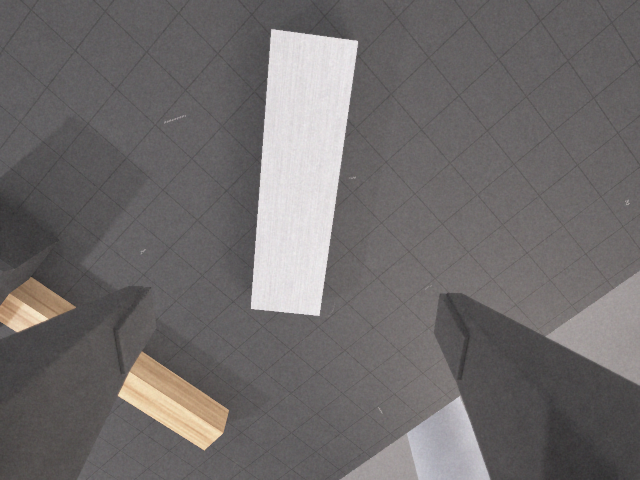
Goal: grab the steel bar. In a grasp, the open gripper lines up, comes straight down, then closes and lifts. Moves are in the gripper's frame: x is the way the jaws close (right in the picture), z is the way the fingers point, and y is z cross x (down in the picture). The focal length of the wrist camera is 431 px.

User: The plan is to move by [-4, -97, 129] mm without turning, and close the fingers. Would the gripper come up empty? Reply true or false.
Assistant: true
